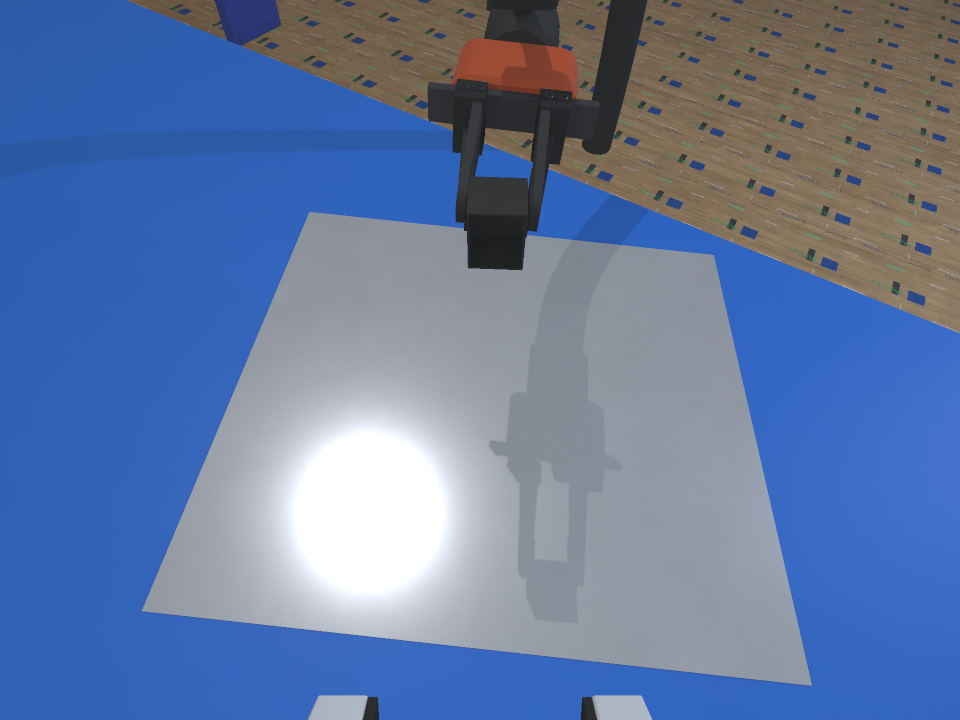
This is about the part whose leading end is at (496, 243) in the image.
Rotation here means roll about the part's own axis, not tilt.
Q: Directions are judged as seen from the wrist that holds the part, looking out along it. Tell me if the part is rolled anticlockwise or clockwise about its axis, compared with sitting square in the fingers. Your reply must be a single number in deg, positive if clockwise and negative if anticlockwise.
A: 3
